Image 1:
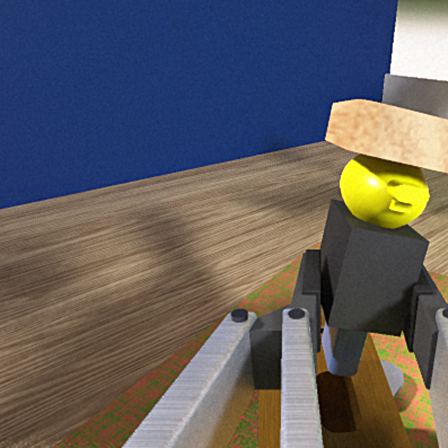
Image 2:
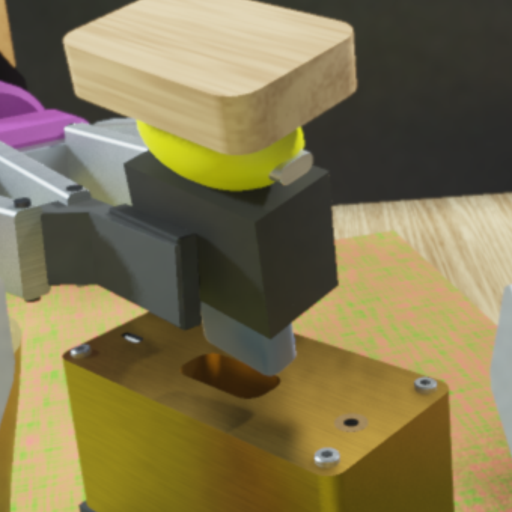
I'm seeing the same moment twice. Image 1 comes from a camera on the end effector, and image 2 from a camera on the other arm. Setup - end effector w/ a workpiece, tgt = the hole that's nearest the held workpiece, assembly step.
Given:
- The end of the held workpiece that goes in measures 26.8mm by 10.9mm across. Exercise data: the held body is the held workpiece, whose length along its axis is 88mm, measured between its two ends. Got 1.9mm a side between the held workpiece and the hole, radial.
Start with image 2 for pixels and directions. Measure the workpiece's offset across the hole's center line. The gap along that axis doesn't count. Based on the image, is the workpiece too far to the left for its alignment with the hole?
No
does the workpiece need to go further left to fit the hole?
yes
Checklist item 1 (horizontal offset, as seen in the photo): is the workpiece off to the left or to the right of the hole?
Right
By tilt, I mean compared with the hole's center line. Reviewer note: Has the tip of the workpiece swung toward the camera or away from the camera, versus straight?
The tip has swung 15° away from the camera.
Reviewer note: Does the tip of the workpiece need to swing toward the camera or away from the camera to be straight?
The tip needs to swing 15° toward the camera.
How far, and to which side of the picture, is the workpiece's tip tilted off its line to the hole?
2° to the right
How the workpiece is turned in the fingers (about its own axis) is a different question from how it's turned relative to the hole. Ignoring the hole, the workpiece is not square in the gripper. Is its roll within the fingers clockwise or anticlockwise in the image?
Anticlockwise
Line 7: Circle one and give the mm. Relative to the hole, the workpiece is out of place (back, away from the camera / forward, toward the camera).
Forward, toward the camera, 8.1 mm
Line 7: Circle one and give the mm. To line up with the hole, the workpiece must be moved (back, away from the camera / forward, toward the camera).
Back, away from the camera, 8.1 mm
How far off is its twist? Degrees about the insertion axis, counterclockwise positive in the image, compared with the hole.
-2
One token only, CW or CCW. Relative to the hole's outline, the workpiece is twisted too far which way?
CW
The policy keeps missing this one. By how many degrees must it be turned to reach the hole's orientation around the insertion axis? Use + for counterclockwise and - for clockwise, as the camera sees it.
2°
